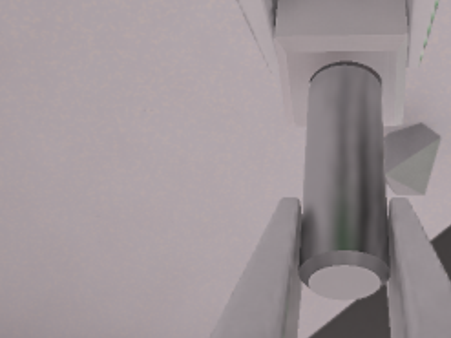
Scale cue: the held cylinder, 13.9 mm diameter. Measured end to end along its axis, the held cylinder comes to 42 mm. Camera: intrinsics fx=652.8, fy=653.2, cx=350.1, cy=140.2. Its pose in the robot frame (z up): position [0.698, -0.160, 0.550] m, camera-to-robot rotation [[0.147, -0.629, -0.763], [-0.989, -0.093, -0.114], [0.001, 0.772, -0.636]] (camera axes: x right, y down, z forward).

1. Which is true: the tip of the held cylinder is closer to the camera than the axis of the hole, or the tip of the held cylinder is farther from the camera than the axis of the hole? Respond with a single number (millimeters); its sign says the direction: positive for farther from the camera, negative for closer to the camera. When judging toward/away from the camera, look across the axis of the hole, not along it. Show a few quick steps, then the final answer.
Tip at [344, 86], hole at [346, 89]
Gap along the axis ≈ 2.6 mm
Pushed straight in, it lands at [344, 77]
Its miss has a component of 12.1 px closer to the camera
Scale that way ≈ 3.66 px/mm
Offset = 12.1 / 3.66 = 3.3 mm
Answer: -3.3

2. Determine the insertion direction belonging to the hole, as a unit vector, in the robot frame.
[-0.02, 0.00, -1.00]

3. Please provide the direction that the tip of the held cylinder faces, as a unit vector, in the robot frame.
[-0.02, 0.00, -1.00]

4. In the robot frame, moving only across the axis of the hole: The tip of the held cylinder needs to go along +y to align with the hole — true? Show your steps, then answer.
Move right ≈ 0.2 mm, along [0.14, -0.99, 0.00]
Move farther from the camera ≈ 3.3 mm, along [-0.99, -0.14, 0.02]
y: 0.2 × -0.99 + 3.3 × -0.14 = -0.7 mm
Answer: No
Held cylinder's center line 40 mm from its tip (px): [344, 272]
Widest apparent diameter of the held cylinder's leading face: 56 px
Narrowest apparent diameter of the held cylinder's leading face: 40 px
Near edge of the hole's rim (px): [346, 61]
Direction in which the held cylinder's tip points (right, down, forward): [0.00, -0.76, 0.65]
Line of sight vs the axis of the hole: 45 degrees
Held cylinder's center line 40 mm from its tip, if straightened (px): [344, 272]
